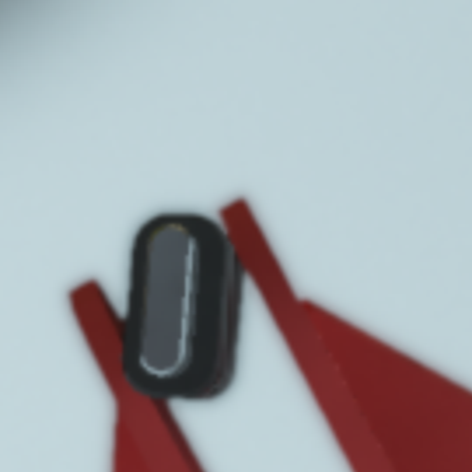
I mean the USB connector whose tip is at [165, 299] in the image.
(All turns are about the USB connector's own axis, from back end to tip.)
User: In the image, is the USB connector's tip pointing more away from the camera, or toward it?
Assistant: toward
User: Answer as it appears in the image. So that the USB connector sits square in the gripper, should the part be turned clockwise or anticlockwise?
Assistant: anticlockwise
